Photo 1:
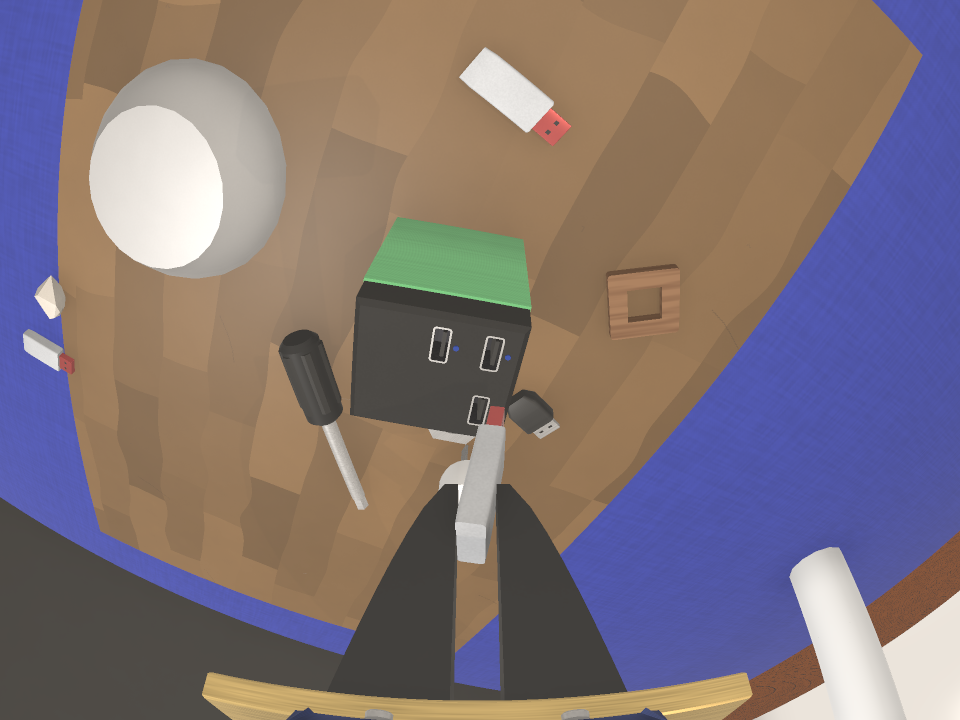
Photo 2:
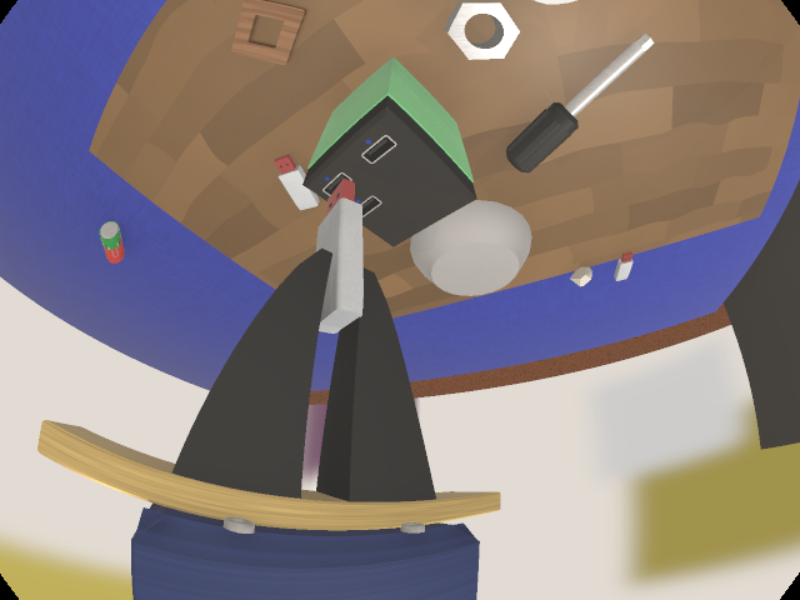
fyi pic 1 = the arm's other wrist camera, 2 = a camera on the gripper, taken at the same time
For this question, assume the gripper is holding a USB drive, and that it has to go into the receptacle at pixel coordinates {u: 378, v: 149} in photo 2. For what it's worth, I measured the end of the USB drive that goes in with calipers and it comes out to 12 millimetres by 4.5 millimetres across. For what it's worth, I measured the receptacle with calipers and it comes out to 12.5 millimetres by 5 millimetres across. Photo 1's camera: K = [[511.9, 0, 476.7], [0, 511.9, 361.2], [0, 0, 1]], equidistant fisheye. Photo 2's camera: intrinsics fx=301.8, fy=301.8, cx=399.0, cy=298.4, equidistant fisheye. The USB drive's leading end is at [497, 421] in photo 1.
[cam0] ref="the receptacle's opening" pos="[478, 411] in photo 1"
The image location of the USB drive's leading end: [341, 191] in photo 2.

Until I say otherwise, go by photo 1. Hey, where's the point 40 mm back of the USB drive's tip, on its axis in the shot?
[476, 518]

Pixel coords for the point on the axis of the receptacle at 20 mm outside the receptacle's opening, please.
[476, 450]

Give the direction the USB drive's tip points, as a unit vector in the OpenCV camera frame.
[0.16, -0.54, 0.83]

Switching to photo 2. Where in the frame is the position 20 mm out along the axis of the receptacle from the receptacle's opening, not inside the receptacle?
[374, 180]

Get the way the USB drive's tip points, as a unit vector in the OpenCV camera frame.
[-0.07, -0.90, 0.43]

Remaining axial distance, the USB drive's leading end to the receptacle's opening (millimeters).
18.6 mm

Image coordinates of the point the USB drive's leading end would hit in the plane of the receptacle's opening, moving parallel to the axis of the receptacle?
[348, 162]

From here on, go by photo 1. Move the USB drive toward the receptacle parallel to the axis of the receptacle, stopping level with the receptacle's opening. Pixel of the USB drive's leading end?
[497, 385]

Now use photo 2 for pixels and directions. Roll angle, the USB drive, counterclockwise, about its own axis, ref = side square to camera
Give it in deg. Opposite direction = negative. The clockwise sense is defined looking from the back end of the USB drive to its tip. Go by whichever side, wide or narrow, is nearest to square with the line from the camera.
-26

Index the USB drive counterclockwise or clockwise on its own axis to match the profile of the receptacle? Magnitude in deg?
clockwise, 10 deg

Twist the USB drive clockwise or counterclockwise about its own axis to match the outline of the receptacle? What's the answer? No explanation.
clockwise

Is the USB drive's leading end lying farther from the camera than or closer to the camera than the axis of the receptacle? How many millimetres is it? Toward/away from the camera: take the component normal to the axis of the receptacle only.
farther, 8.1 mm

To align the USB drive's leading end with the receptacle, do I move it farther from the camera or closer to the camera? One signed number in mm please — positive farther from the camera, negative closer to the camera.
-8.1

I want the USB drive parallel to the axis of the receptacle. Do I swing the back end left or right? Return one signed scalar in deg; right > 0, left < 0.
-6

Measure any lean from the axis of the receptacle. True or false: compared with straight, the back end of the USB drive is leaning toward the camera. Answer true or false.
false

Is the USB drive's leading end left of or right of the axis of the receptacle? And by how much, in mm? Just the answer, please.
left, 10.6 mm

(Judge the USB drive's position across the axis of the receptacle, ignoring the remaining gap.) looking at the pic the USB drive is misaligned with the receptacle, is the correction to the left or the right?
to the right
